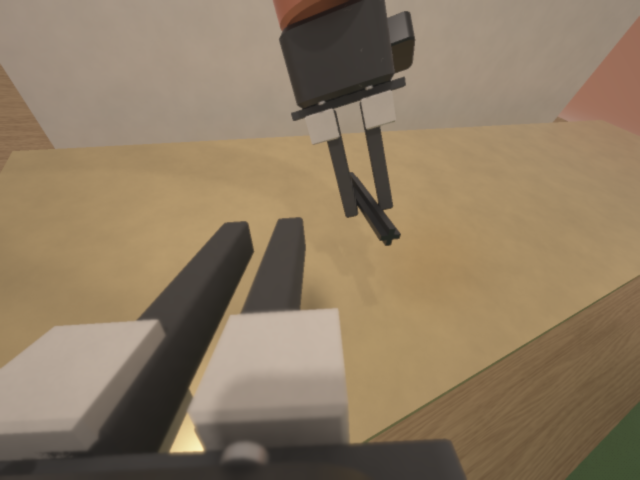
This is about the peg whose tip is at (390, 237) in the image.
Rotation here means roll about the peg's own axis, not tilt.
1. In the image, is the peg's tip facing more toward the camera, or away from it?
Toward
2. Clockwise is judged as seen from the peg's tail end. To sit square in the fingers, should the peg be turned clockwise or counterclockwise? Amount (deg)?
Clockwise, 20°
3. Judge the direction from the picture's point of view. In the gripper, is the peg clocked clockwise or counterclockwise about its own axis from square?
Clockwise
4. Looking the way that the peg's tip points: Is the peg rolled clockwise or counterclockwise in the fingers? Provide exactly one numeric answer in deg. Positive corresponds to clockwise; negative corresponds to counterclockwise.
-20
